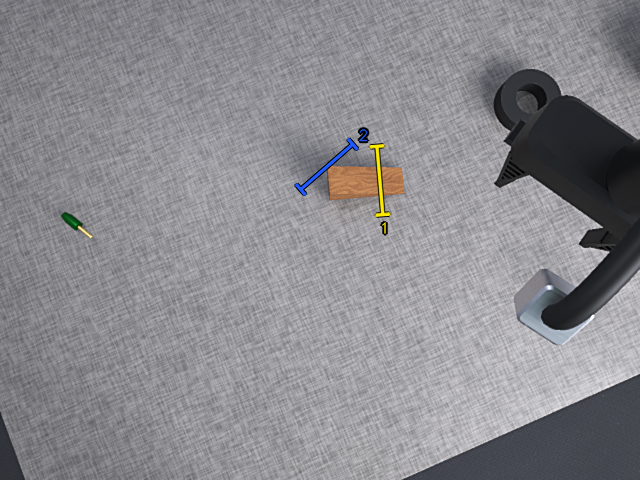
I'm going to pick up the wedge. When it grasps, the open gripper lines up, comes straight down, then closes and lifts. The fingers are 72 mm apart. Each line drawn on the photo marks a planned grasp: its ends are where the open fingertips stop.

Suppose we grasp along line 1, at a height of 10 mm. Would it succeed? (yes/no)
yes
